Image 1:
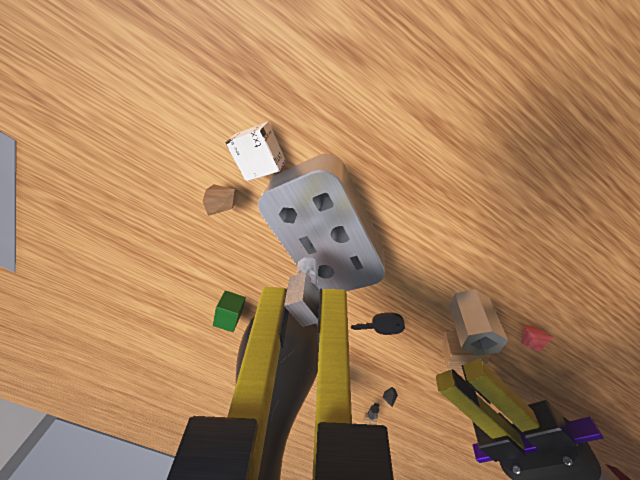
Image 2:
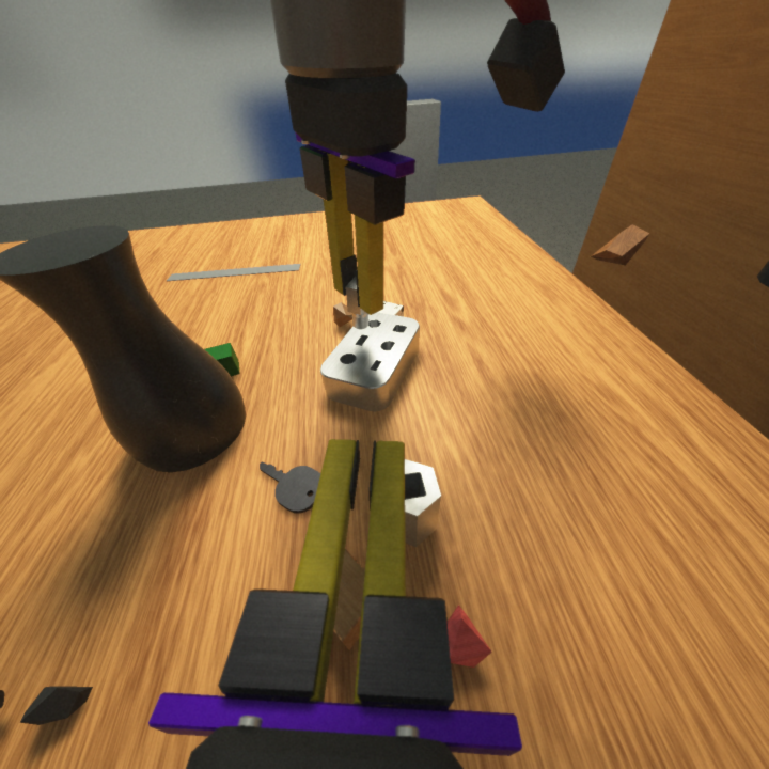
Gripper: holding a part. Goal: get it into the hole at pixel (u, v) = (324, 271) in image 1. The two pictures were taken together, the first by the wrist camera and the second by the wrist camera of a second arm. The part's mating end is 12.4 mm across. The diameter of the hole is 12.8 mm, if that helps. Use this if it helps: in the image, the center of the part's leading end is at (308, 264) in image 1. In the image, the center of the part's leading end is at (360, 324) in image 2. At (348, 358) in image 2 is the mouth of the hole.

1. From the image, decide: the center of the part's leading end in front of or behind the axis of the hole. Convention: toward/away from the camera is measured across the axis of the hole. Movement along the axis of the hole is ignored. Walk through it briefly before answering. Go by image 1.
Image 1: leading end at (308, 264), hole at (324, 271)
Image 2: leading end at (360, 324), hole at (348, 358)
Let g be the gap along the axis, d the offset away from image 1's camera, and s the offset to the right in image 1
s ≈ -11.5 mm
In image 1 it looks -2.5 mm out along the axis: 0.69 g + 0.72 d + 0.03 s = -2.5
In image 2 it looks 24.2 mm out along the axis: 0.78 g - 0.22 d - 0.59 s = 24.2
Solving: g = 16.9 mm, d = -19.2 mm
Answer: in front
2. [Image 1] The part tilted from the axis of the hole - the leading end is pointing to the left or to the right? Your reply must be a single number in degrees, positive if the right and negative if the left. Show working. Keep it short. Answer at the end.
Leading end at (308, 264)
30 mm back along its center line: (303, 303)
If it were straight, that would be at (298, 303)
The difference has a component of 5.1 px to the right
At about 1.94 px/mm, that's 5.1 / 1.94 = 2.6 mm
Its back end leans asin(2.6 / 30) = 5° that way, so its leading end points to the left
Answer: -5
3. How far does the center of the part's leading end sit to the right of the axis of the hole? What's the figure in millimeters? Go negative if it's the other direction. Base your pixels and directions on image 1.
-11.5
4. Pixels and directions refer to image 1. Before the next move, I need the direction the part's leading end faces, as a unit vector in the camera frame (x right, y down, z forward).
[0.04, -0.60, 0.80]
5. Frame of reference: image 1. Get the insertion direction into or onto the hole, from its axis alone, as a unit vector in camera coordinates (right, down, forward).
[0.13, -0.60, 0.79]
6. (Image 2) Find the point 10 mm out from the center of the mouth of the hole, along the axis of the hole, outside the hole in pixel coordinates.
(346, 348)
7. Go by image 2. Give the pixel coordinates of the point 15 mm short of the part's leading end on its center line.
(359, 308)
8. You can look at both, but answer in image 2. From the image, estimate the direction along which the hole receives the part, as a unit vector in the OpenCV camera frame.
[0.05, 0.71, 0.70]
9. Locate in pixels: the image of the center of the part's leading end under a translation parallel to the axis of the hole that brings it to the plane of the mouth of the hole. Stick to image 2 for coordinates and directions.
(363, 342)
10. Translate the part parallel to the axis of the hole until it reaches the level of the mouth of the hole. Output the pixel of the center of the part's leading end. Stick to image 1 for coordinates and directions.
(312, 247)
